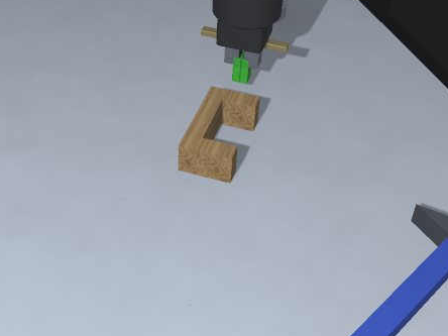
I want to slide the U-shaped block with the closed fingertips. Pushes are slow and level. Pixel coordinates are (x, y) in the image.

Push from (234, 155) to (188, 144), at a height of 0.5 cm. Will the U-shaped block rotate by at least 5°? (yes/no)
yes

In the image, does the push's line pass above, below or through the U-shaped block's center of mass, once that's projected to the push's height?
Below it

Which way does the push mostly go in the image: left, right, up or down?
left
